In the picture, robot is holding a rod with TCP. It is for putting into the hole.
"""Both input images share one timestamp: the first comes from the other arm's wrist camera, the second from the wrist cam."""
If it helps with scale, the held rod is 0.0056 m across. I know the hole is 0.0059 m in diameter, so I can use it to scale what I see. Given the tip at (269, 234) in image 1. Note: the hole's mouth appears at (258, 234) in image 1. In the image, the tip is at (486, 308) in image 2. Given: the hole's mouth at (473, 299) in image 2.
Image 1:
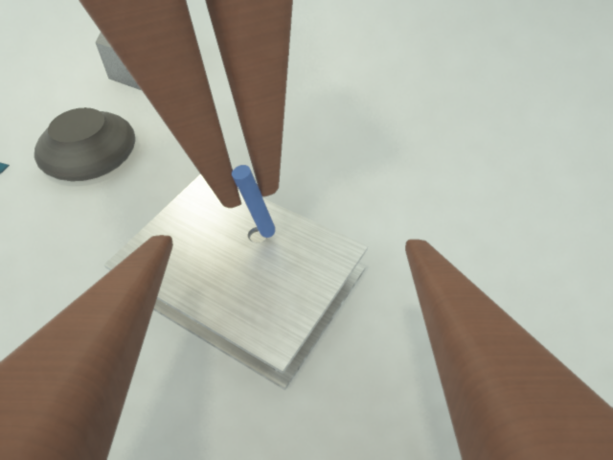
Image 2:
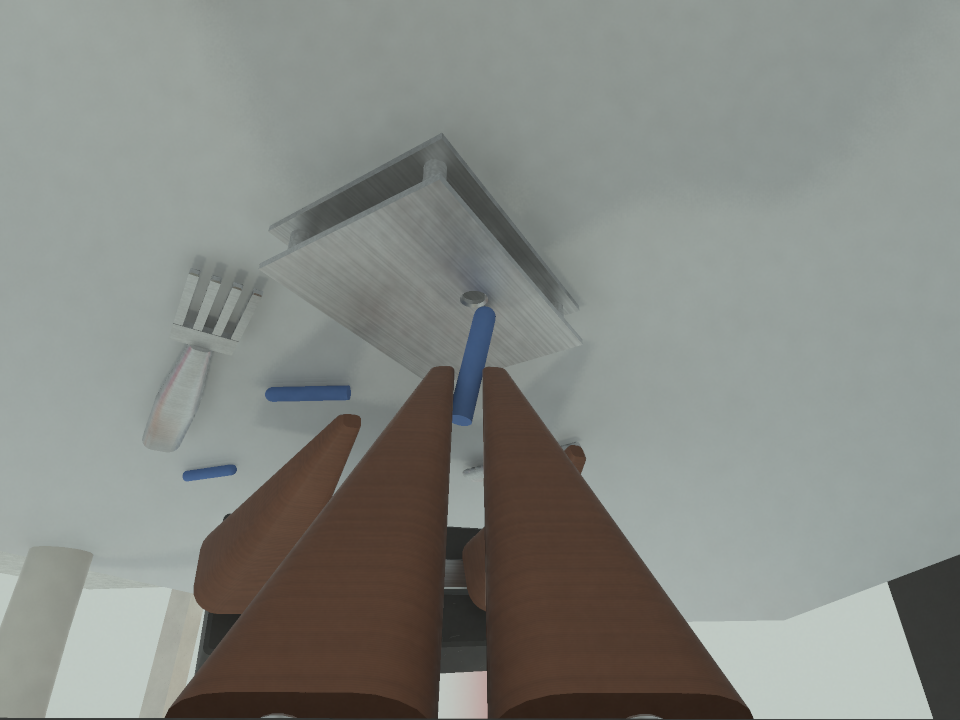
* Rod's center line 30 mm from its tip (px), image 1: (242, 176)
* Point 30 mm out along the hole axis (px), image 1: (248, 170)
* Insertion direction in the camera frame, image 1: [0.02, 0.64, 0.77]
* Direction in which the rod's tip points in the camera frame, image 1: [0.20, 0.56, 0.80]
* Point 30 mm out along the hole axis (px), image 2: (472, 407)
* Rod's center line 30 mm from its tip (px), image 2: (461, 413)
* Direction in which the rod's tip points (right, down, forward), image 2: [0.20, -0.84, 0.50]
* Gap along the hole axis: 1.1 mm
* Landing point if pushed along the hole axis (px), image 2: (486, 305)
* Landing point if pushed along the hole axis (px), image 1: (269, 236)
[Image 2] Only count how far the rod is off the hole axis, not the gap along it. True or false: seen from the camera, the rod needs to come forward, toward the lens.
True
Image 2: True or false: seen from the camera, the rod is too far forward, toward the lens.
False
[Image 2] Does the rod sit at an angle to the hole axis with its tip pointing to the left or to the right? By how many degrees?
Right, 11.2°
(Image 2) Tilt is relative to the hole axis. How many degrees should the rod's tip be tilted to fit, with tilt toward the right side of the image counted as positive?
-11.2°
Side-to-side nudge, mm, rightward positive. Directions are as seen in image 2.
-3.3 mm
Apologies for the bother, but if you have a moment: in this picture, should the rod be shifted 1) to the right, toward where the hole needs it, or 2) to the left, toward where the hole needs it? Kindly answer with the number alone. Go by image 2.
2
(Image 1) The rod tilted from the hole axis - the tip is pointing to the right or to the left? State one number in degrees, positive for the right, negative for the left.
+10.9
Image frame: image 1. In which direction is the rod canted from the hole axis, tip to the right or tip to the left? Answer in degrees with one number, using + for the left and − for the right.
-10.9
